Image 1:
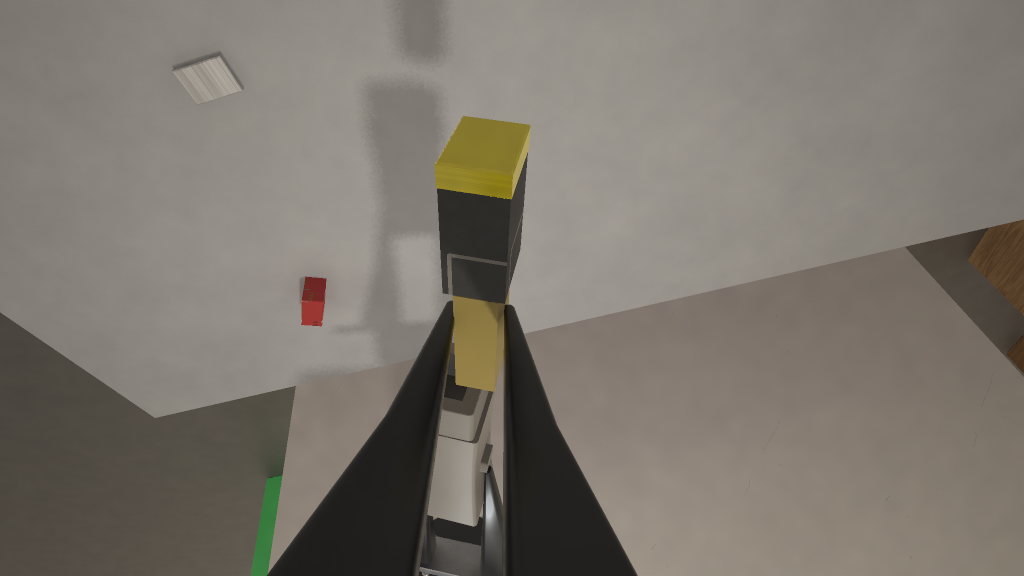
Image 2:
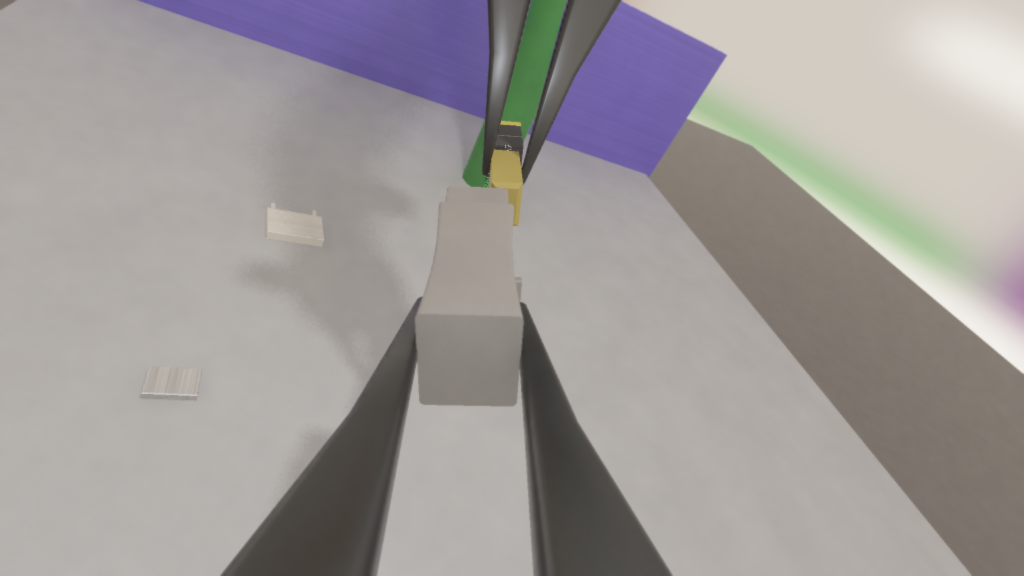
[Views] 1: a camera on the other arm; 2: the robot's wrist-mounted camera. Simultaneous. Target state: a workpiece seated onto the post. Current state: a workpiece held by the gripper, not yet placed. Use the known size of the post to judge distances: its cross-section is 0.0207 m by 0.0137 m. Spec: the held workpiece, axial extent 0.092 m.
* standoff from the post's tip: 11.5 mm
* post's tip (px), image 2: (505, 206)
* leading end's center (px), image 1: (452, 375)
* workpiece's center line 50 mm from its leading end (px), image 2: (473, 284)
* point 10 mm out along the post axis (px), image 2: (505, 215)
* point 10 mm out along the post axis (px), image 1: (481, 385)
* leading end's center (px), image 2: (476, 222)
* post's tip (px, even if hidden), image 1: (481, 368)
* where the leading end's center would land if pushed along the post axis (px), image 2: (477, 211)

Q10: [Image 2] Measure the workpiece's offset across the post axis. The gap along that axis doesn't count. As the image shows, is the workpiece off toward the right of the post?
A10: No

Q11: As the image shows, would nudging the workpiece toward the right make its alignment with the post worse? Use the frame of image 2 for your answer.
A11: No
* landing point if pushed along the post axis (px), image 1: (451, 356)

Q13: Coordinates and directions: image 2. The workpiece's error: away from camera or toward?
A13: Away from the camera.

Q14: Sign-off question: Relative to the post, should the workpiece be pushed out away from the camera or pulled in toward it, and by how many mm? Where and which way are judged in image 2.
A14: In toward the camera, 2.6 mm
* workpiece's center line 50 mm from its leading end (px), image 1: (455, 443)

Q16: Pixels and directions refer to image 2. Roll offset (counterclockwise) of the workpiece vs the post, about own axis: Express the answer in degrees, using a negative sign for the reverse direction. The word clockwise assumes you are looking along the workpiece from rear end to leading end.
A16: 2

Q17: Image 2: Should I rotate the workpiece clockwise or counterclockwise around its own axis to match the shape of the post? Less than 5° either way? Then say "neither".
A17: neither

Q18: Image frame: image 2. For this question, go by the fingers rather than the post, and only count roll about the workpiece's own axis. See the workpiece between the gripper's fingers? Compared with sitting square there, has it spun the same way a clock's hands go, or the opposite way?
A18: It has spun the opposite way to a clock's hands, by 2°.

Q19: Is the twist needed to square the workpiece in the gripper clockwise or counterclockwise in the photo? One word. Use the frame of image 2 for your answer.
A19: clockwise
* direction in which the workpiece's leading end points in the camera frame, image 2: [-0.03, -0.53, 0.84]
